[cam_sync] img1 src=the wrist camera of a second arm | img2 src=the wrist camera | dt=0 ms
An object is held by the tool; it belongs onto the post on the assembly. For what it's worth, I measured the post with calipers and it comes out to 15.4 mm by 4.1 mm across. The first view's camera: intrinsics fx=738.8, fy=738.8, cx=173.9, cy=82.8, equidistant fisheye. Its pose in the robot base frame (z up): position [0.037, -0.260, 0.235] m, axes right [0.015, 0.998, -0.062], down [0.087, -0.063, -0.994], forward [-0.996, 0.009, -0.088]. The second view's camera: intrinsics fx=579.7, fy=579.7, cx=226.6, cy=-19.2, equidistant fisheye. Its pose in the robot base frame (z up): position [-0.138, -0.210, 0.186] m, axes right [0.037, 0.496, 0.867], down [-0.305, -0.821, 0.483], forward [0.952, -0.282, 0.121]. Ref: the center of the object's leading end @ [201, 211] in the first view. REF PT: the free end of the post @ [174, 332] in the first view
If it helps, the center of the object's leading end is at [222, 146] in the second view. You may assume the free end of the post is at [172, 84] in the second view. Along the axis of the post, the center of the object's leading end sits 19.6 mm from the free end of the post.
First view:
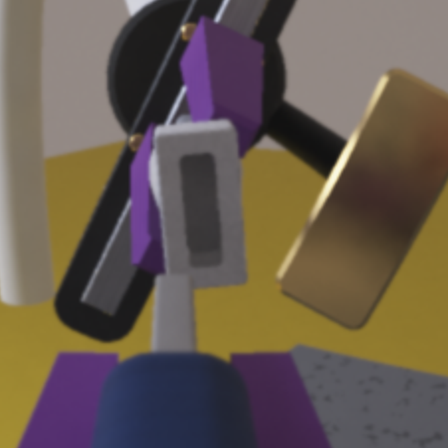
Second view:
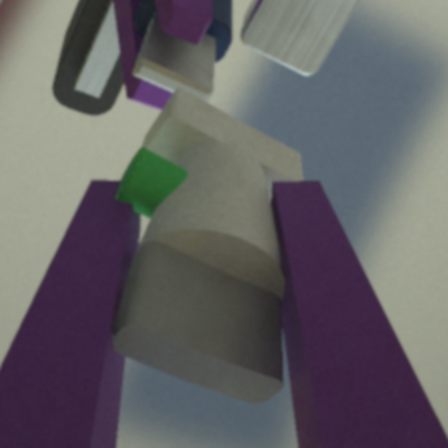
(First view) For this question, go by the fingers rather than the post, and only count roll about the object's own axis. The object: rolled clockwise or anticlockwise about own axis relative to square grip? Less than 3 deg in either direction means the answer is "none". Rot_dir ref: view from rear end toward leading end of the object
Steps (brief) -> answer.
Across its leading end, its midline runs from [160, 215] to [242, 207]
Square in the fingers, that would run from [164, 194] to [238, 228]
So it's rolled about 30° clockwise
=> Clockwise
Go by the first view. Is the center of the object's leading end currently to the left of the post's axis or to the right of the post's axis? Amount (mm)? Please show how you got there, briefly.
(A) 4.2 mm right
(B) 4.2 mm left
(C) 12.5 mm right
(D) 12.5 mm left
Leading end at [201, 211], post at [174, 332]
Gap along the axis ≈ 19.6 mm
Pushed straight on, it lands at [207, 261]
Its miss has a component of 37.4 px to the right
Scale that way ≈ 8.85 px/mm
Offset = 37.4 / 8.85 = 4.2 mm
=> A
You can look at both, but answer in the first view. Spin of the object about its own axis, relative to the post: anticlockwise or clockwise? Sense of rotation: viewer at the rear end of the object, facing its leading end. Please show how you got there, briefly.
Across its leading end, its midline runs from [160, 215] to [242, 207]
Matched to the post, that would run from [160, 211] to [242, 211]
So it's rolled about 5° clockwise
=> Clockwise
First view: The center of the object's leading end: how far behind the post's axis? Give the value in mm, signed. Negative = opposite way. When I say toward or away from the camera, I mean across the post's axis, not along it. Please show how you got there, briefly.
The first view: leading end at [201, 211], post at [174, 332]
The second view: leading end at [222, 146], post at [172, 84]
Let g be the gap along the axis, d the offset away from the first view's camera, and s the offset to the right in the first view
s ≈ 4.2 mm
In the first view it looks 16.6 mm out along the axis: 0.44 g - 0.9 d + 0.05 s = 16.6
In the second view it looks 9.5 mm across the axis (right is positive): -0.95 d + 0.3 s = 9.5
Solving: g = 19.5 mm, d = -8.7 mm
=> -8.7
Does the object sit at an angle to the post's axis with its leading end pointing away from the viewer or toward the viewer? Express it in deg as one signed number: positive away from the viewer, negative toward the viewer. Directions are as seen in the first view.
-3
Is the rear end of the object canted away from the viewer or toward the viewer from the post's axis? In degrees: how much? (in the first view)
Away, 3 deg
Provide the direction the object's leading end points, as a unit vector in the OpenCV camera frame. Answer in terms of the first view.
[0.00, 0.06, -1.00]
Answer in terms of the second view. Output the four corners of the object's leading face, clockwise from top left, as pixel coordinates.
[178, 85], [302, 153], [263, 200], [143, 137]
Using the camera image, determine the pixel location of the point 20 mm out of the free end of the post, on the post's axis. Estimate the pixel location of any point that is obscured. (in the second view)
[161, 143]
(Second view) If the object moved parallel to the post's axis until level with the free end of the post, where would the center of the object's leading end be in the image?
[224, 87]
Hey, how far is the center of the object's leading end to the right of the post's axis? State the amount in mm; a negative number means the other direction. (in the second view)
9.6
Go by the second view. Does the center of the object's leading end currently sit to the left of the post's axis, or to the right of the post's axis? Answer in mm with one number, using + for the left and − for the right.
-9.6
